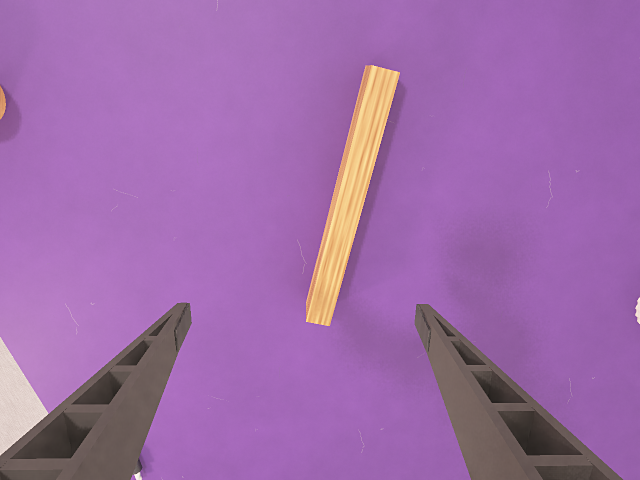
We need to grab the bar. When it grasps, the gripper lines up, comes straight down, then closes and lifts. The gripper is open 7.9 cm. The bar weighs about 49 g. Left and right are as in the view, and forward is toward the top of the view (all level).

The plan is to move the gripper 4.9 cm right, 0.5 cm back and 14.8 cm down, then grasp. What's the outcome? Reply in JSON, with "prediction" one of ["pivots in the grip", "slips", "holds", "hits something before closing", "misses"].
{"prediction": "holds"}
